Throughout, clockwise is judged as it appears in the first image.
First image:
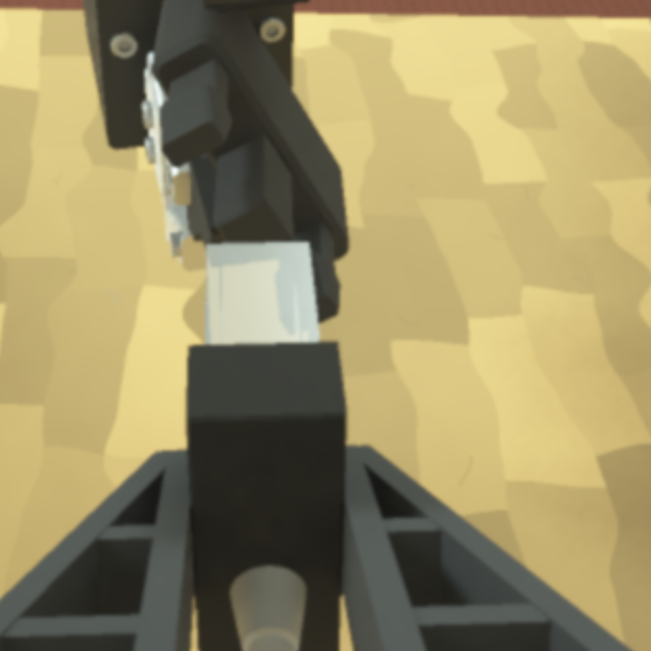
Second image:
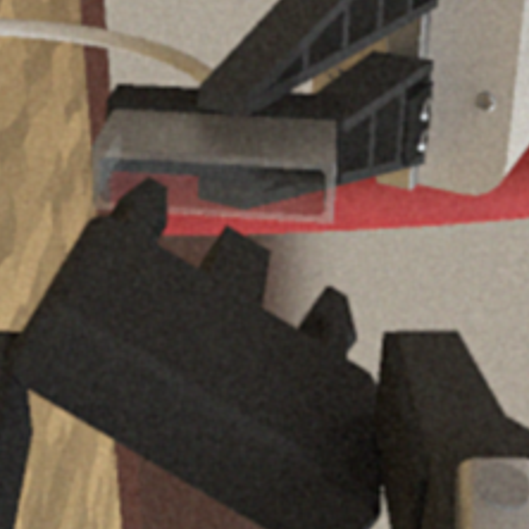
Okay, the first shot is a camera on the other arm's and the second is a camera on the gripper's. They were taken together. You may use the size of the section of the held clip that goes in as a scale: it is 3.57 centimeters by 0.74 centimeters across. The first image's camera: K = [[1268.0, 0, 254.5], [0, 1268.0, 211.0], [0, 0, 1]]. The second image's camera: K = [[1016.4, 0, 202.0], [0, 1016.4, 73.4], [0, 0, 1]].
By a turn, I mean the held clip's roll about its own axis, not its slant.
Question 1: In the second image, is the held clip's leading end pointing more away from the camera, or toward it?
away

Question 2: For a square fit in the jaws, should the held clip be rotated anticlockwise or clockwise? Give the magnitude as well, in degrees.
clockwise, 30 deg
